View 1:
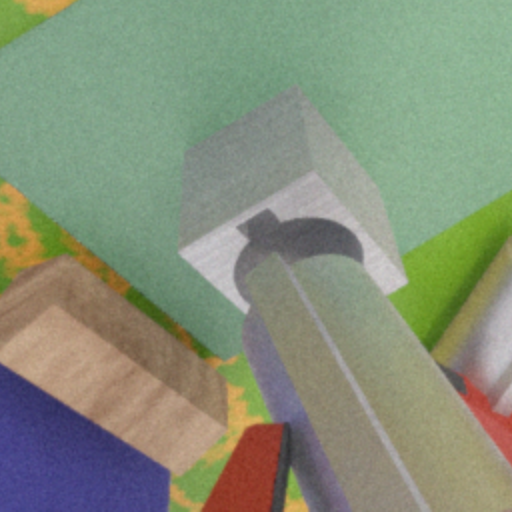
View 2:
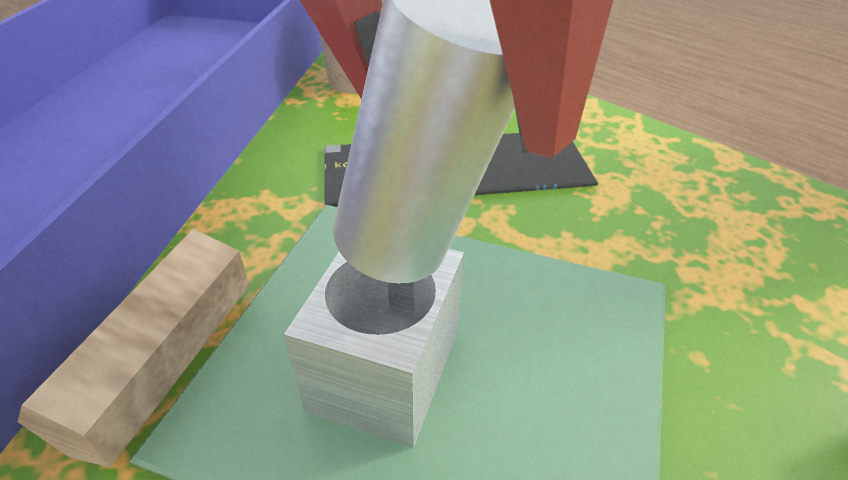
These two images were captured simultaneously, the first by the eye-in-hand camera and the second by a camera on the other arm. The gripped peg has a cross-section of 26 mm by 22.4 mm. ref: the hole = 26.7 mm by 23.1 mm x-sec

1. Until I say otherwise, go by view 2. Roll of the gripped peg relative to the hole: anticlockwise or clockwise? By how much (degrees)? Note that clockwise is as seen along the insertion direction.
1° clockwise
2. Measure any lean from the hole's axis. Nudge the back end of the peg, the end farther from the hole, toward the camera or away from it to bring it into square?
Away from it
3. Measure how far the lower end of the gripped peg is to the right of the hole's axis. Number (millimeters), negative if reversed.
+2.7
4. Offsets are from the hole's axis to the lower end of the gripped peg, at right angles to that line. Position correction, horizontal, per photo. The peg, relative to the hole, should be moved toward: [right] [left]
Left
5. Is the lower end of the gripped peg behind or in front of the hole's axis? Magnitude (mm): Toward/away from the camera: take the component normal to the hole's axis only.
1.3 mm behind
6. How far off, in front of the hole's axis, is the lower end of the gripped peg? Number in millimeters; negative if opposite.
-1.3
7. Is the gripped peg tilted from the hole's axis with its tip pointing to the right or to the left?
left
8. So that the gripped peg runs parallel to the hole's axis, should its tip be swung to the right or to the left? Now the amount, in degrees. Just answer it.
14° right
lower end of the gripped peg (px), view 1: (311, 317)
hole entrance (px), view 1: (300, 268)
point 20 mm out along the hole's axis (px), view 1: (314, 364)
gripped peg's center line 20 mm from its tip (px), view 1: (363, 409)
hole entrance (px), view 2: (380, 290)
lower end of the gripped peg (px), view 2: (390, 236)
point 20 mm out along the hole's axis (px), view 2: (375, 217)
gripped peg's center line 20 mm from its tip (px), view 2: (417, 159)
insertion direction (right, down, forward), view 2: [-0.01, 0.74, 0.68]
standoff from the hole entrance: 13.8 mm
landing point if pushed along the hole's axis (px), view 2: (393, 284)
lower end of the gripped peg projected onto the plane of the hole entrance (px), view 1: (302, 255)
